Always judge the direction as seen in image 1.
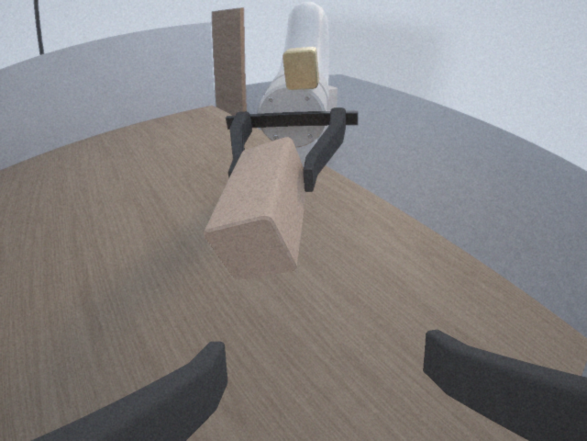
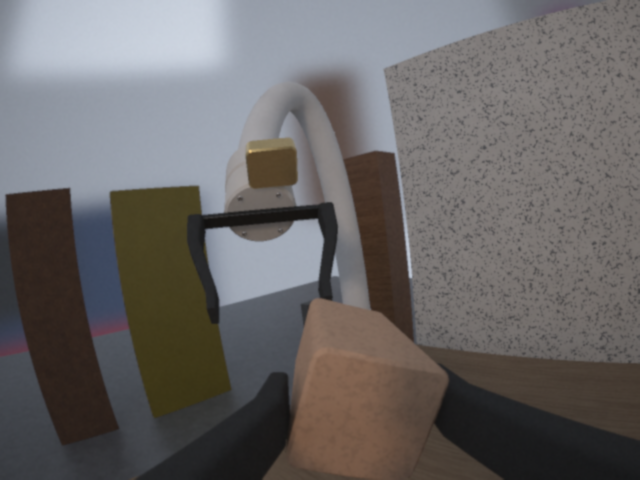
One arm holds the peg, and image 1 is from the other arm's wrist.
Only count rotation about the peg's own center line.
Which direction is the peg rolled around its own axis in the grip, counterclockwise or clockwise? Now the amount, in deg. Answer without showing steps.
counterclockwise, 16°

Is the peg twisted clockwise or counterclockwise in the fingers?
counterclockwise
